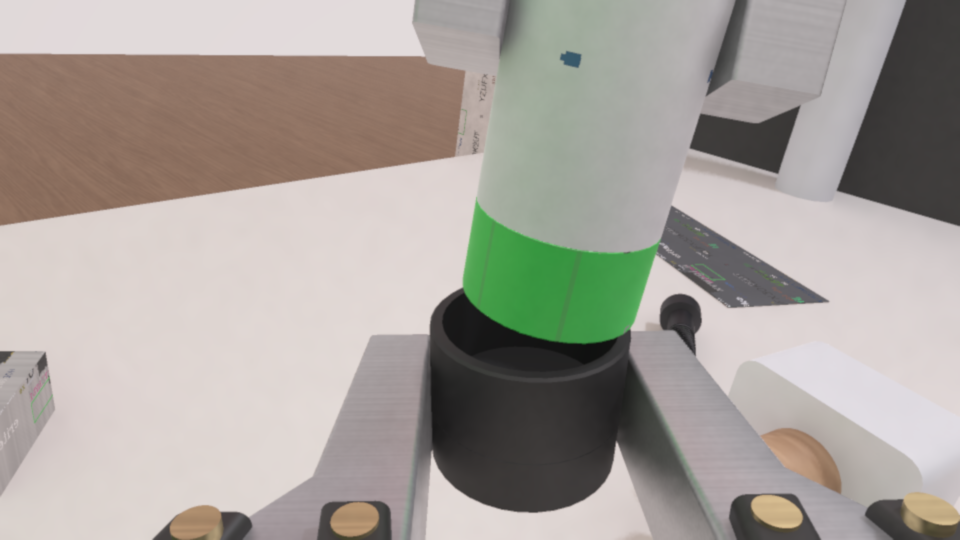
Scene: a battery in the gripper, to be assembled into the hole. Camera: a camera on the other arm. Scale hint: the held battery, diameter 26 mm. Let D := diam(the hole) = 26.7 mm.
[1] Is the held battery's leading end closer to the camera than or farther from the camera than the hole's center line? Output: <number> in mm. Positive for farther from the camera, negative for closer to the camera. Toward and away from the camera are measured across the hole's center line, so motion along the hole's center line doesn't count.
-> -0.1
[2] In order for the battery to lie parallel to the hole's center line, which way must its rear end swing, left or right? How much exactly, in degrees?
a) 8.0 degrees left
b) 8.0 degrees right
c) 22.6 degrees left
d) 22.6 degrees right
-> a
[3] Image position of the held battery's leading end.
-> [548, 295]
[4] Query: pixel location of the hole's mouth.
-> [529, 320]
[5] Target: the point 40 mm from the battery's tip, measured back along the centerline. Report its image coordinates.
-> [616, 10]
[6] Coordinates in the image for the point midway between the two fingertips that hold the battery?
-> [602, 77]
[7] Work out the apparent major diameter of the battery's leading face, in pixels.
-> 177 px
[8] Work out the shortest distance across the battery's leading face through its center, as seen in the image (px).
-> 81 px
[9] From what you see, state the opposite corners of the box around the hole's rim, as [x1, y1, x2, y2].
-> [442, 280, 618, 371]
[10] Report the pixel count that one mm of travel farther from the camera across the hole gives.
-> 3.4
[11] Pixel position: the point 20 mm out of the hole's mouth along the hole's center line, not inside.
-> [537, 196]
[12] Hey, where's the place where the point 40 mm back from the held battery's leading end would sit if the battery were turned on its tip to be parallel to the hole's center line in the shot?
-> [570, 6]
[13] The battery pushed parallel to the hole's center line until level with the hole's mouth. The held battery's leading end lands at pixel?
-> [546, 322]
